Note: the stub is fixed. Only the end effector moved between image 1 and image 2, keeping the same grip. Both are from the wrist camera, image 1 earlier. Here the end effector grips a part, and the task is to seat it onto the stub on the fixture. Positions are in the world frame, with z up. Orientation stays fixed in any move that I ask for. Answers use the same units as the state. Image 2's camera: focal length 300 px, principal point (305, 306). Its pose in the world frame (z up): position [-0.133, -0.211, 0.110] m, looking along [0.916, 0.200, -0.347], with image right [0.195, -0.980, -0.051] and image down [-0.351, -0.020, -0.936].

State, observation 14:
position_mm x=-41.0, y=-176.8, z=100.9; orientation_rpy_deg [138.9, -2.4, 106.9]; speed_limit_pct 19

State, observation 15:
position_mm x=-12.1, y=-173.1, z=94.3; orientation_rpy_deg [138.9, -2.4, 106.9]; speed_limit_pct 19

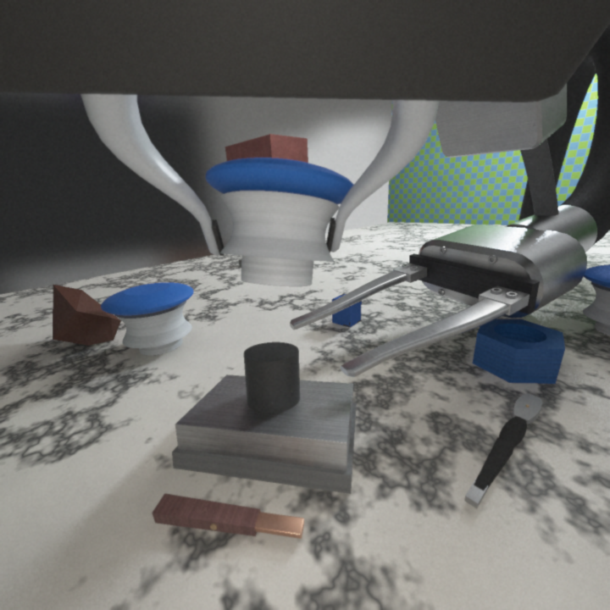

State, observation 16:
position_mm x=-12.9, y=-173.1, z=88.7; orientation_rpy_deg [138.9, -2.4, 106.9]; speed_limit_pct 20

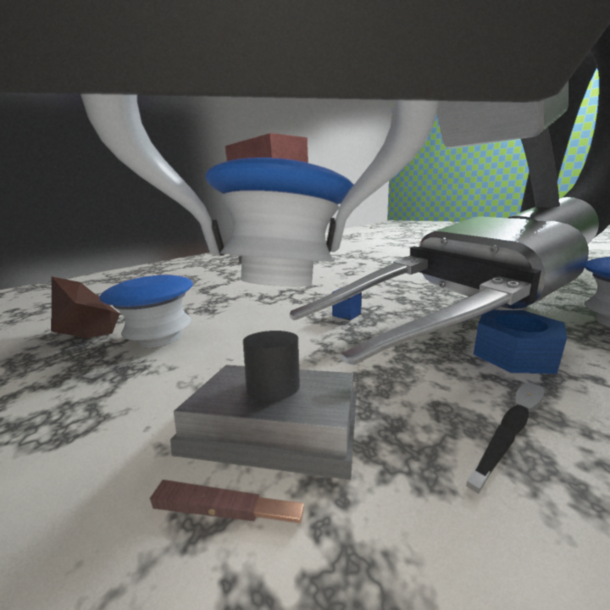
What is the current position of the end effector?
x=-12.9, y=-173.1, z=88.7
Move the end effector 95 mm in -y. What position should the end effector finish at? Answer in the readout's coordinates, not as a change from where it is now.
x=-12.9, y=-268.1, z=88.7
